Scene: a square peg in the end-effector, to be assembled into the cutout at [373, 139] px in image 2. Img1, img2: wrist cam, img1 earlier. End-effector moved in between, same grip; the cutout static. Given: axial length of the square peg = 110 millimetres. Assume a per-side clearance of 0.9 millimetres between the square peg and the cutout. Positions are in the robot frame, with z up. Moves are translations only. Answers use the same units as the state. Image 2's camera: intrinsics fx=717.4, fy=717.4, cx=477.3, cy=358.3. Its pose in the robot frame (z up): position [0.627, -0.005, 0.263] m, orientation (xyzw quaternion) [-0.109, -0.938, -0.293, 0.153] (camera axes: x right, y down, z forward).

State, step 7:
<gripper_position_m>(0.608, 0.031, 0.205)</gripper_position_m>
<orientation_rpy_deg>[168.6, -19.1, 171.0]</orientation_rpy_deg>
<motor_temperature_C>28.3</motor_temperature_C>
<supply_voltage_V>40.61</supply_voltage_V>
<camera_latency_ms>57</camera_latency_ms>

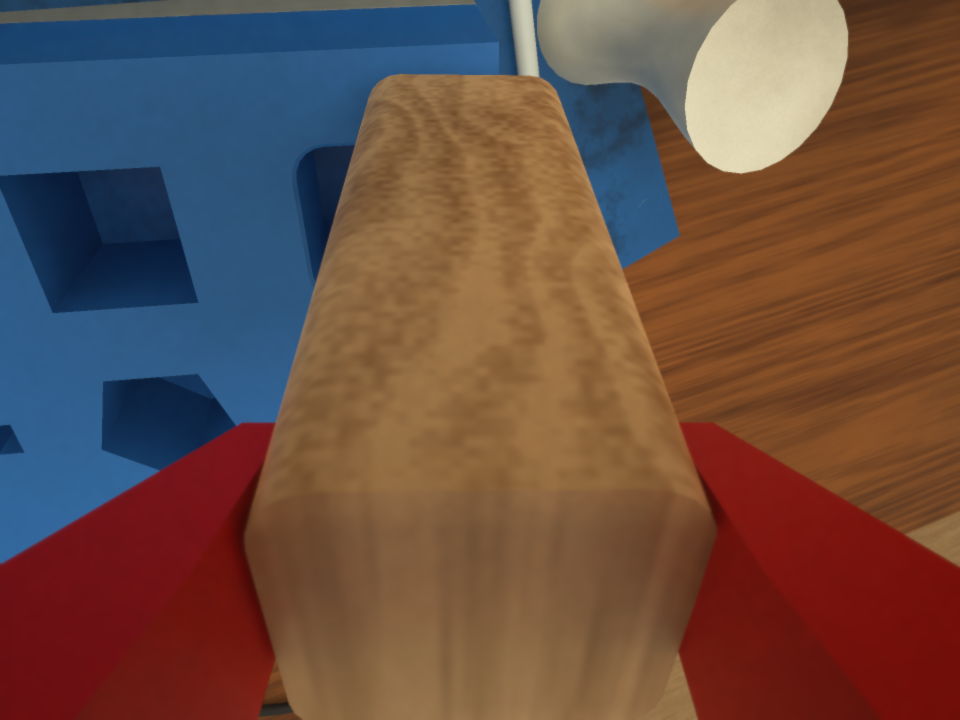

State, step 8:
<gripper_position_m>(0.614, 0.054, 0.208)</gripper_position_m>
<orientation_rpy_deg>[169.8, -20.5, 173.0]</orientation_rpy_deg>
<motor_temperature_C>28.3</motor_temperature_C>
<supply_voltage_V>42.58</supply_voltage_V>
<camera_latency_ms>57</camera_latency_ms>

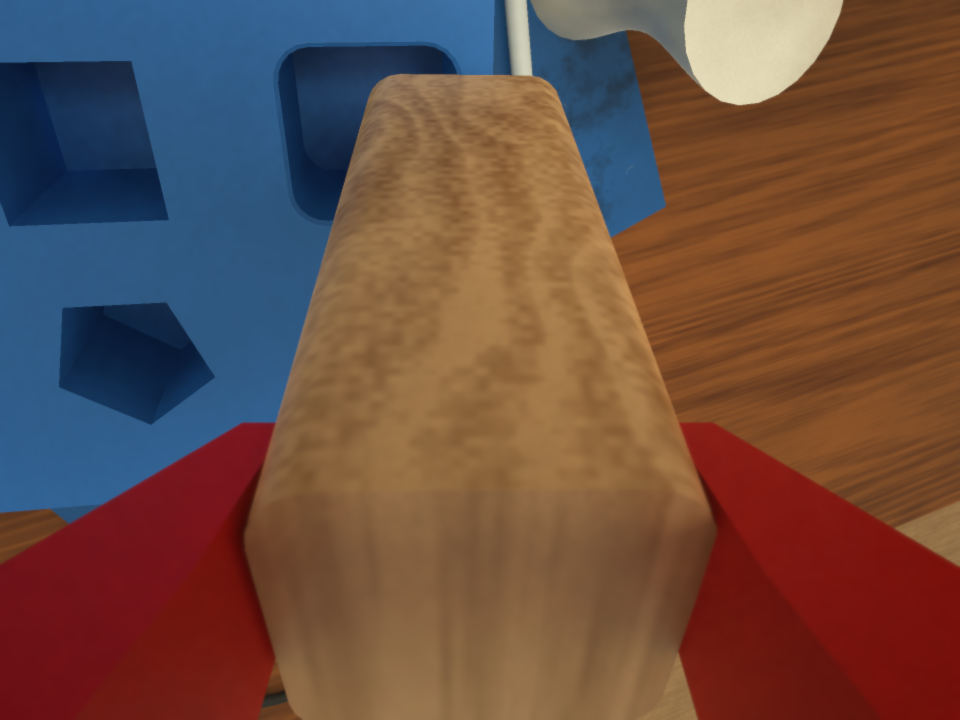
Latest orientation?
[169.8, -20.5, 173.0]
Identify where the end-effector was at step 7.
(0.608, 0.031, 0.205)
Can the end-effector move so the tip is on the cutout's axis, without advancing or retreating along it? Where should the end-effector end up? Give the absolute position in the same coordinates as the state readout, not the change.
(0.633, 0.051, 0.204)
